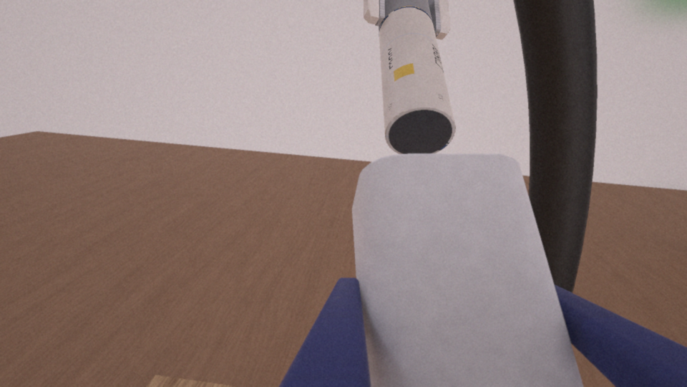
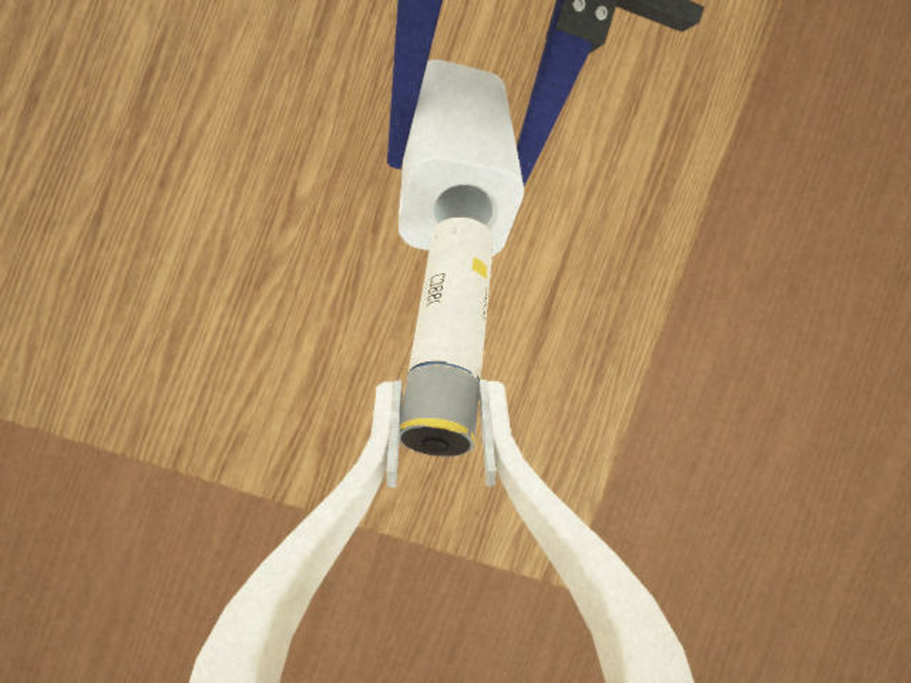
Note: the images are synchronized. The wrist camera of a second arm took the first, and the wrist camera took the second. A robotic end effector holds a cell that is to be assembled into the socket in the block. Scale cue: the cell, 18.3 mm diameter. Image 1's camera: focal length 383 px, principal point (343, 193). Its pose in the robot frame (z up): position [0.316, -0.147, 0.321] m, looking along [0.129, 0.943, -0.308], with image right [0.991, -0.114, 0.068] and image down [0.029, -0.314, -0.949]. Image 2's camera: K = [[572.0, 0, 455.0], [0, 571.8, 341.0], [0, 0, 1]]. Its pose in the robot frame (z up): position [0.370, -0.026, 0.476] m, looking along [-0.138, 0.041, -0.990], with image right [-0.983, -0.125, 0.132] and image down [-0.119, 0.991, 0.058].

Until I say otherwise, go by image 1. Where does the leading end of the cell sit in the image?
(420, 134)
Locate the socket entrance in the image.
(422, 189)
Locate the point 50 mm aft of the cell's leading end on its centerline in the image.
(405, 31)
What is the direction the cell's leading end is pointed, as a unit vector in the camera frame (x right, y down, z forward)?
[-0.02, 0.79, -0.61]
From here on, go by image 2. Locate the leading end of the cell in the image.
(462, 238)
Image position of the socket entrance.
(463, 213)
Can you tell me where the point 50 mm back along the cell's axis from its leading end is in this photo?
(442, 386)
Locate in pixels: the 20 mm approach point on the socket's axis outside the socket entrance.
(465, 253)
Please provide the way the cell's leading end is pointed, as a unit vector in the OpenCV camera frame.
[0.11, -0.83, 0.54]
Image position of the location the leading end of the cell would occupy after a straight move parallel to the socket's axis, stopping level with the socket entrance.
(461, 208)
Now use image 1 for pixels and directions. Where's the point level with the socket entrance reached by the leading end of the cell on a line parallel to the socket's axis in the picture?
(428, 186)
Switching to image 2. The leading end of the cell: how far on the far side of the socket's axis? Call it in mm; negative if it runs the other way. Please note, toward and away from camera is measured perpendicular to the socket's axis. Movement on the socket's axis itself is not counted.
-1.8
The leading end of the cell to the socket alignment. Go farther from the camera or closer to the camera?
farther
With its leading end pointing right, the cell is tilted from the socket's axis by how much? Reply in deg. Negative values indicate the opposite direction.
+8
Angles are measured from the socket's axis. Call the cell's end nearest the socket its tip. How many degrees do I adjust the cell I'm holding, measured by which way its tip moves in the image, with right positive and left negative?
-8°
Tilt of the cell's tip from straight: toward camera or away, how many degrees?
Toward, 9°
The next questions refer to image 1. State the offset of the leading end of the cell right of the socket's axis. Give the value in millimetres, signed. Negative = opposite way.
+1.6
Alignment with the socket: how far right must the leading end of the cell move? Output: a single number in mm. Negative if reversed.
-1.6
